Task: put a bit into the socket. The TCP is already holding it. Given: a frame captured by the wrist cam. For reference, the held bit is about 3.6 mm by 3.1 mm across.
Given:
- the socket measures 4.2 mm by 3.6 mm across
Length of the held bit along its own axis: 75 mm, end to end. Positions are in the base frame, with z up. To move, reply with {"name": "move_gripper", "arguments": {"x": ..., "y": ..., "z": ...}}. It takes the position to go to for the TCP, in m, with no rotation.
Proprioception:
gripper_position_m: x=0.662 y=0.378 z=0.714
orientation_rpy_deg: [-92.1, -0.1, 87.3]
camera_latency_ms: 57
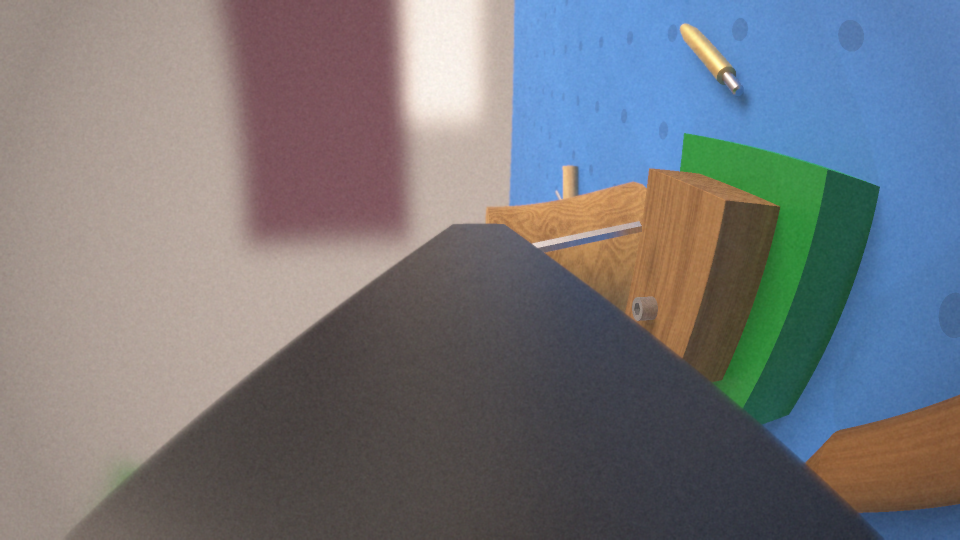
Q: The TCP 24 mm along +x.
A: {"name": "move_gripper", "arguments": {"x": 0.686, "y": 0.378, "z": 0.714}}
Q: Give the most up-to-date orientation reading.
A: [-92.1, -0.1, 87.3]
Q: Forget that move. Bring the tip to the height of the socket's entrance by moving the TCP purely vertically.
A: {"name": "move_gripper", "arguments": {"x": 0.662, "y": 0.378, "z": 0.714}}
